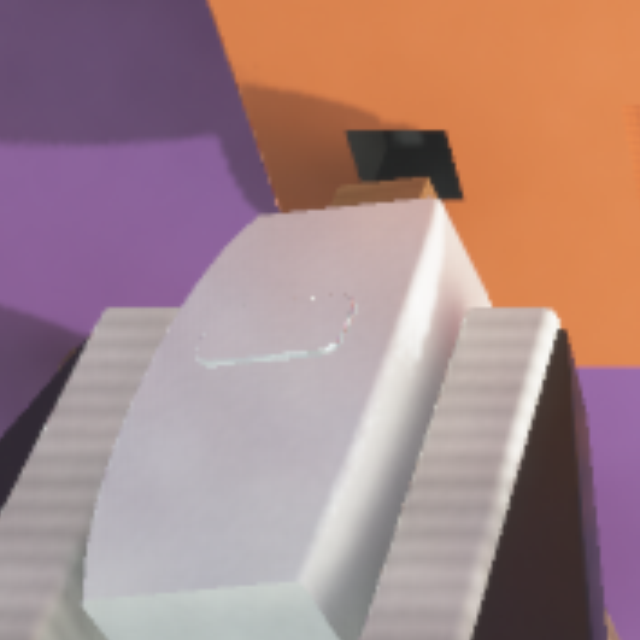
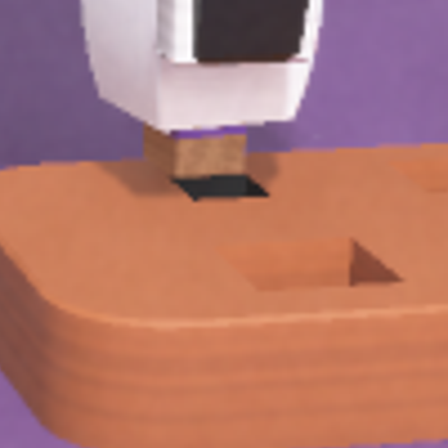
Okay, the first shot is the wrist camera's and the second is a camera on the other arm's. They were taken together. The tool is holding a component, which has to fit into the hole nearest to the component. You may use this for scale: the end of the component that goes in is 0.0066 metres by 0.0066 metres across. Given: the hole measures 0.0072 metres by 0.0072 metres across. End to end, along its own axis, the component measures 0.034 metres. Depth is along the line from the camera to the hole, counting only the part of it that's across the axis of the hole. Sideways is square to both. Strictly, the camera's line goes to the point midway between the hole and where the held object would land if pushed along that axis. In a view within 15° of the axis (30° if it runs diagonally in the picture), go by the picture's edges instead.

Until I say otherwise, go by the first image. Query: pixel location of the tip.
(400, 211)

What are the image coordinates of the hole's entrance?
(405, 166)

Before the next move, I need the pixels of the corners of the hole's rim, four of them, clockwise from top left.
(344, 131), (446, 131), (465, 201), (366, 201)

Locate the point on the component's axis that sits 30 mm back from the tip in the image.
(256, 591)

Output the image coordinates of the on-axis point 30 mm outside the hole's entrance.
(263, 537)

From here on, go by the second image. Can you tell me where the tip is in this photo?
(193, 165)

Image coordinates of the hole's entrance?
(220, 187)

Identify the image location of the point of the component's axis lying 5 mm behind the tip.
(195, 110)

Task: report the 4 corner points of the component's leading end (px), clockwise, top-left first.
(143, 159), (210, 152), (244, 171), (175, 178)

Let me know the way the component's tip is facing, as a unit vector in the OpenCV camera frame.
[0.00, 0.96, 0.26]

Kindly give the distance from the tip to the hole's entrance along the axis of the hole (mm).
2.0 mm

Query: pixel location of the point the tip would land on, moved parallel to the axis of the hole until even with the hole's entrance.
(192, 187)

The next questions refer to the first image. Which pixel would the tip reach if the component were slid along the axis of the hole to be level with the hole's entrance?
(408, 190)

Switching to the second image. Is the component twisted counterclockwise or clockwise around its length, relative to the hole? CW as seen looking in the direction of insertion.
Counterclockwise

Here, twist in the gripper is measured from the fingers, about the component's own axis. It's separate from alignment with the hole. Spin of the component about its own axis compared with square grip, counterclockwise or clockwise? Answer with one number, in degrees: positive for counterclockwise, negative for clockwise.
+8

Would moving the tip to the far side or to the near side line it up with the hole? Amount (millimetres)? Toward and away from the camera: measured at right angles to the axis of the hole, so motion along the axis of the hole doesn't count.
Far side, 0.5 mm

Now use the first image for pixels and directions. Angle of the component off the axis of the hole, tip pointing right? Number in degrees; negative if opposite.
0

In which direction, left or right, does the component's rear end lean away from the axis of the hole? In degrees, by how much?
0°

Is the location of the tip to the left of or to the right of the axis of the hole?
Right

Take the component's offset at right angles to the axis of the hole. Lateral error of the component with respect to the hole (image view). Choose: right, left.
Right
